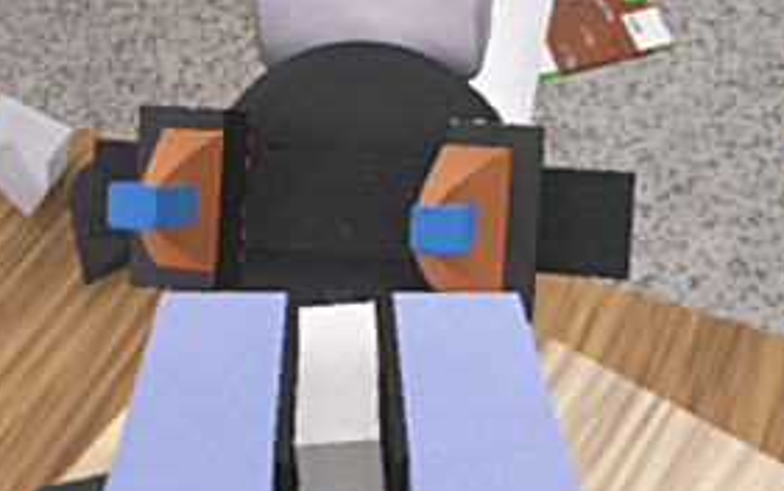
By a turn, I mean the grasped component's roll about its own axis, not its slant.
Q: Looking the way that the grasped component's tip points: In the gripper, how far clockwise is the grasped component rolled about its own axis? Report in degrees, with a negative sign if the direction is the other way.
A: -5
